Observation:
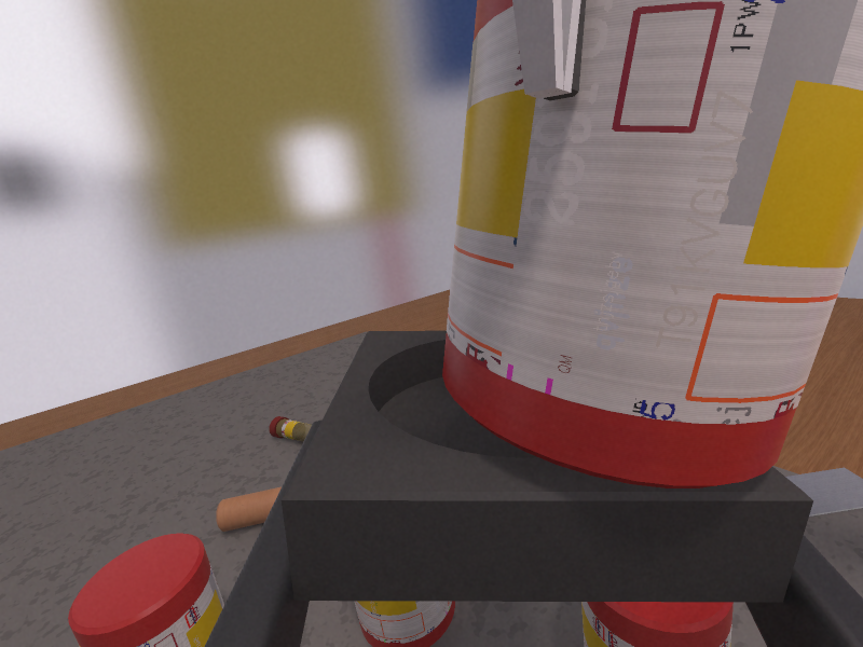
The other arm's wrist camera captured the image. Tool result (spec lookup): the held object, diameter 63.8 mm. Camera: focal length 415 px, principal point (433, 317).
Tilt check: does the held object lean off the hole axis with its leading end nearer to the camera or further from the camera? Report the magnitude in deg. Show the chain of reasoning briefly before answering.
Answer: Leading end at (589, 394)
50 mm back along its center line: (640, 143)
If it were straight, that would be at (617, 142)
The difference has a component of 1.4 px further from the camera
At about 1.11 px/mm, that's 1.4 / 1.11 = 1.3 mm
Its rear end leans asin(1.3 / 50) = 1° that way, so its leading end points nearer to the camera
So: Nearer, 1°
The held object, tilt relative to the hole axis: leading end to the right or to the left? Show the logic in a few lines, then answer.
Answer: Leading end at (589, 394)
50 mm back along its center line: (640, 143)
If it were straight, that would be at (617, 142)
The difference has a component of 24.3 px to the right
At about 6.02 px/mm, that's 24.3 / 6.02 = 4.0 mm
Its rear end leans asin(4.0 / 50) = 5° that way, so its leading end points to the left
So: Left
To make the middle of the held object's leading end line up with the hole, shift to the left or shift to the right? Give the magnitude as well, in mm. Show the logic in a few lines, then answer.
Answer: Leading end at (589, 394), hole at (499, 379)
Gap along the axis ≈ 3.5 mm
Pushed straight in, it lands at (588, 408)
Its miss has a component of 90.7 px to the right
Scale that way ≈ 4.43 px/mm
Offset = 90.7 / 4.43 = 20.5 mm
So: Left, 20.5 mm
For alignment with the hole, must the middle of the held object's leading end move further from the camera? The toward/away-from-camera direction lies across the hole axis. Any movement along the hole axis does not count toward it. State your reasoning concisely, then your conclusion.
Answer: Leading end at (589, 394), hole at (499, 379)
Gap along the axis ≈ 3.5 mm
Pushed straight in, it lands at (588, 408)
Its miss has a component of 19.0 px nearer to the camera
Scale that way ≈ 1.89 px/mm
Offset = 19.0 / 1.89 = 10.1 mm
So: Yes
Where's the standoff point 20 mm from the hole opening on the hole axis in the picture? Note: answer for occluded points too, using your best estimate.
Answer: (502, 302)
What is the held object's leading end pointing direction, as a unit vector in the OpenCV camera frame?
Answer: [-0.08, 0.96, 0.28]
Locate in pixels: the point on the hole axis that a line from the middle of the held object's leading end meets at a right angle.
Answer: (499, 366)
